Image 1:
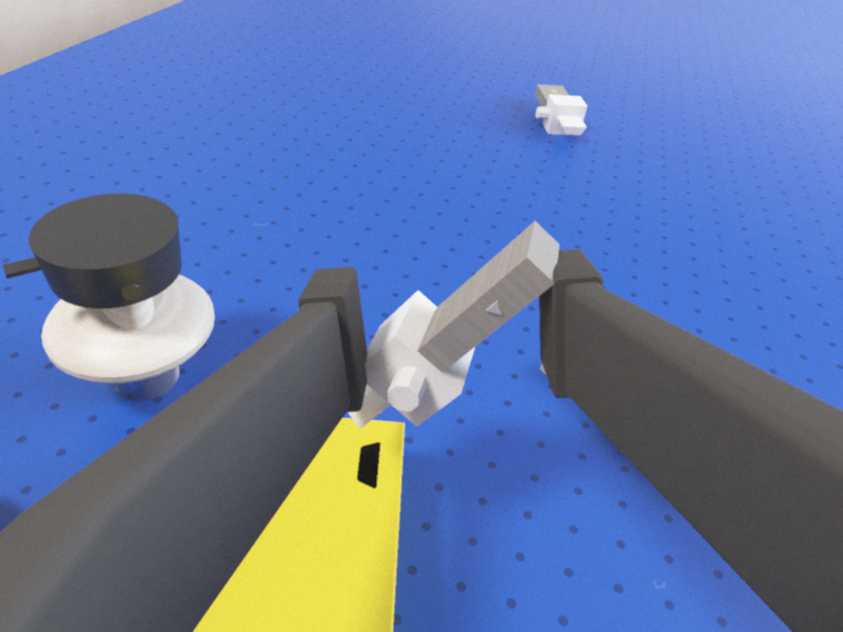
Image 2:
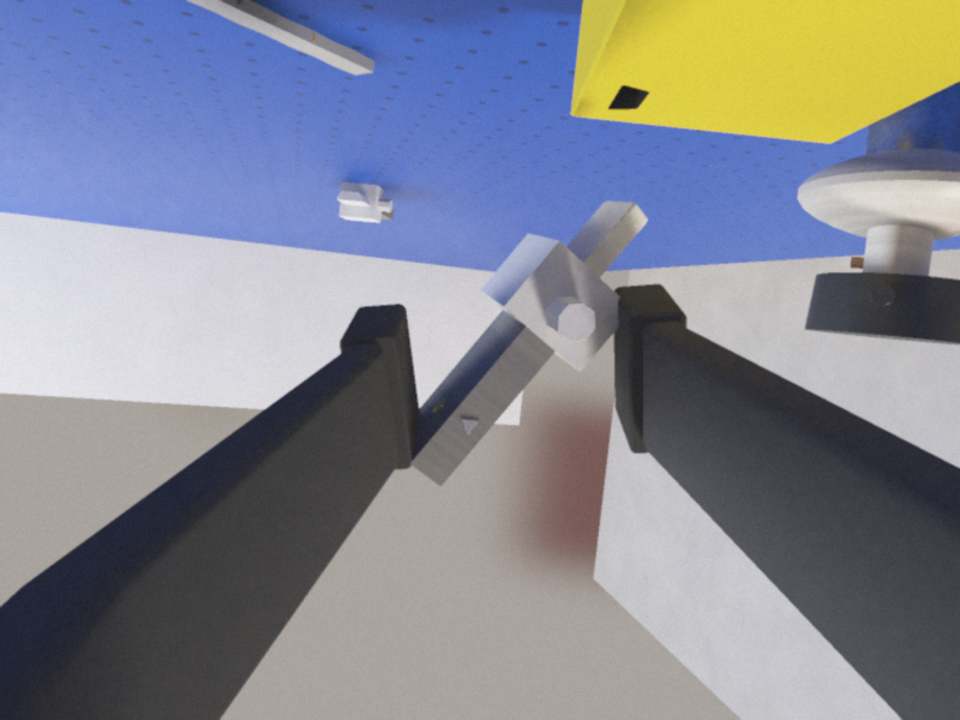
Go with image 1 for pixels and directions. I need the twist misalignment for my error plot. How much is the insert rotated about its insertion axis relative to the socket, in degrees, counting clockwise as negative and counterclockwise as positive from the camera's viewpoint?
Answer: -16°
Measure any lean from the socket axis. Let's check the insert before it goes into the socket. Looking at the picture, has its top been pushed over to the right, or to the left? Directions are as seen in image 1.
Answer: Right
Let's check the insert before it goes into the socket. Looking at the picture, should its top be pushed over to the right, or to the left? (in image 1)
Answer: Left
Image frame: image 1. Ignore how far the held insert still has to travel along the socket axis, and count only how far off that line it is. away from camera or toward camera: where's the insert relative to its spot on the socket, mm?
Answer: away from camera, 4 mm
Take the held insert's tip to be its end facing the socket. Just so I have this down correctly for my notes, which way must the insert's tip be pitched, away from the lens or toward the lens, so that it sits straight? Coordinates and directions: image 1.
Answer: Toward
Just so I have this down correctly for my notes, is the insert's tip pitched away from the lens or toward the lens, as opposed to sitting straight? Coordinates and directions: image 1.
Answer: Away
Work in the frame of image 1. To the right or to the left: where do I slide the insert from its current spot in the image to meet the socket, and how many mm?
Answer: To the right, 3 mm
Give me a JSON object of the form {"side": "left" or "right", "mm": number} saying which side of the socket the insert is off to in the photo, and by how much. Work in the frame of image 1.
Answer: {"side": "left", "mm": 3}
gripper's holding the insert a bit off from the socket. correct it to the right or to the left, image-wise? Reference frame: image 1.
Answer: to the right
